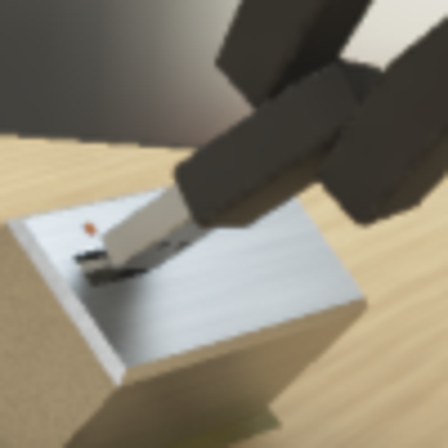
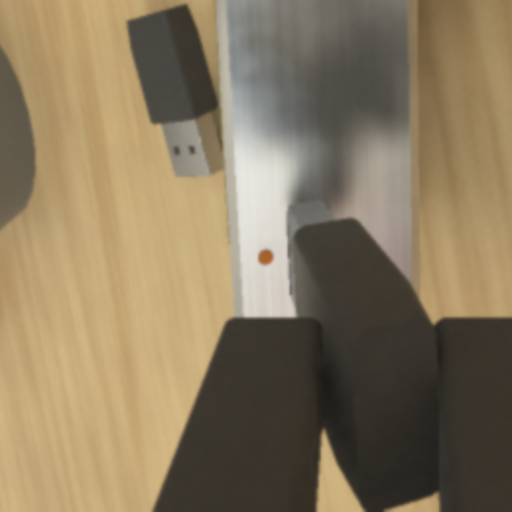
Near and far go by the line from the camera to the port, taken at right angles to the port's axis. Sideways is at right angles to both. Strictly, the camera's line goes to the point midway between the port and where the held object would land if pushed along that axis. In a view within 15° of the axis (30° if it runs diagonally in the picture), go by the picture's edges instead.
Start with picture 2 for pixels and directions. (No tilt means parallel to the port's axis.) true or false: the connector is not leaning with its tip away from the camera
false
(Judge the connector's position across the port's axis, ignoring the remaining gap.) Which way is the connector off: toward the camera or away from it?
Toward the camera, 2 mm.
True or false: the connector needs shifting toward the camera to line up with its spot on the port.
False
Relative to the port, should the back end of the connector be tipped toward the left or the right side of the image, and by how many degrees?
Toward the left side, 11 degrees
